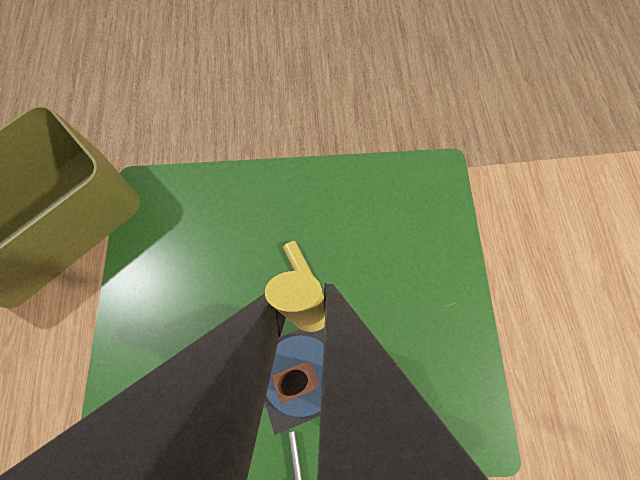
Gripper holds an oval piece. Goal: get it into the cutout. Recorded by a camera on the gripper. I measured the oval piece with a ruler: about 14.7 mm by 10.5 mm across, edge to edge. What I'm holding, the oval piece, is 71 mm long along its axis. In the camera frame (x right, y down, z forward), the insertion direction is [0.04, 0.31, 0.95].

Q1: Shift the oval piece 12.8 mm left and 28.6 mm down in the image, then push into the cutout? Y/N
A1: No. Turn the oval piece 19° counterclockwise, as seen from its back end. Then make that move, and slide it straight in.
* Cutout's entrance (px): (292, 382)
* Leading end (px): (311, 319)
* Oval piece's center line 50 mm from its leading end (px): (300, 303)
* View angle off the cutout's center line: 7°
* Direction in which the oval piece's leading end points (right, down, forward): [0.04, 0.31, 0.95]
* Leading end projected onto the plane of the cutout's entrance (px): (316, 327)
